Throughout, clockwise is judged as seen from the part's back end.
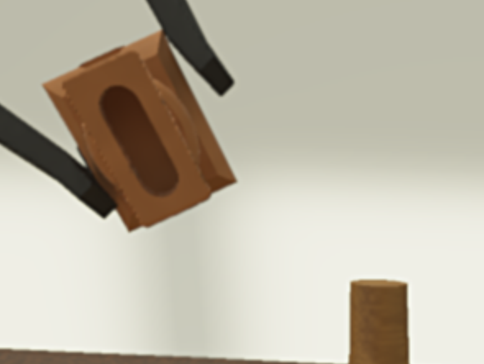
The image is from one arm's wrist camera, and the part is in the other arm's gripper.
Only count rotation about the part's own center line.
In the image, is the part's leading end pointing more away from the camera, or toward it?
toward
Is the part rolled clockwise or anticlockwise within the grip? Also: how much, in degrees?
anticlockwise, 19 degrees
